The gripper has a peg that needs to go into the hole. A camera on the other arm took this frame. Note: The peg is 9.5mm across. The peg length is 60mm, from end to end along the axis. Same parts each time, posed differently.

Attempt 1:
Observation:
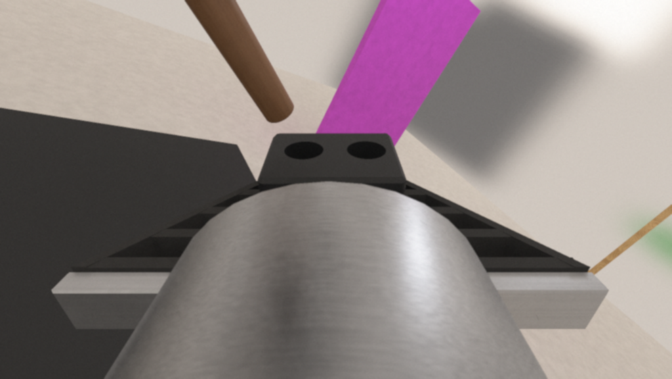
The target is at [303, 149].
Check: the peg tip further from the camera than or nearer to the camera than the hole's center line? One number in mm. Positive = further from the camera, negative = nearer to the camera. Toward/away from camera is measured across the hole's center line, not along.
+2.8

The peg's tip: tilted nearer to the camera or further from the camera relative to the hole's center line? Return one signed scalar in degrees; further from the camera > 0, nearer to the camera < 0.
+20
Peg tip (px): [279, 111]
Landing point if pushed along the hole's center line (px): [283, 147]
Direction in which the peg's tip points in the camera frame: [0.30, 0.52, 0.80]

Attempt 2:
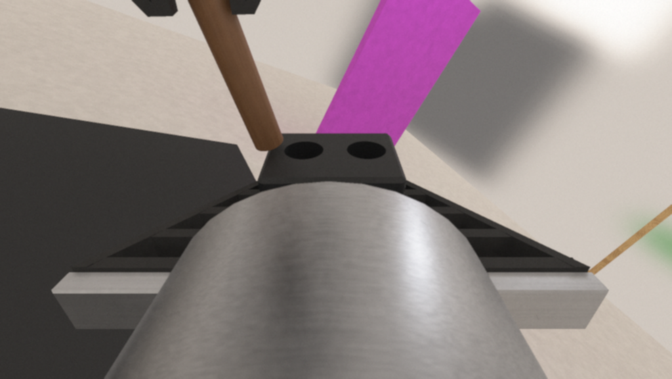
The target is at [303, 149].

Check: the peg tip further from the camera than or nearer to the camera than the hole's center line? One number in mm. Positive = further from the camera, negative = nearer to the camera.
+4.6

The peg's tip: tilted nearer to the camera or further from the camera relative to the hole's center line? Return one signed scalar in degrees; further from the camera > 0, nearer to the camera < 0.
+7
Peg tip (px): [269, 142]
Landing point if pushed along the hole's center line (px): [269, 146]
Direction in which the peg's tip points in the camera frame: [0.20, 0.71, 0.67]

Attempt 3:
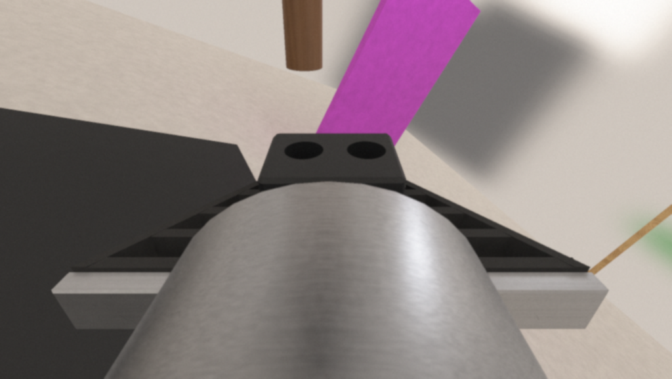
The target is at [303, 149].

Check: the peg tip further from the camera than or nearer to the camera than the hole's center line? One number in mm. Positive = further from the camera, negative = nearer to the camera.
-4.1

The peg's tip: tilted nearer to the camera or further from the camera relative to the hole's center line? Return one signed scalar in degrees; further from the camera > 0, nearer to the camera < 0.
0
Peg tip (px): [304, 66]
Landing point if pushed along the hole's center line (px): [309, 155]
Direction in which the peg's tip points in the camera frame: [-0.02, 0.83, 0.56]
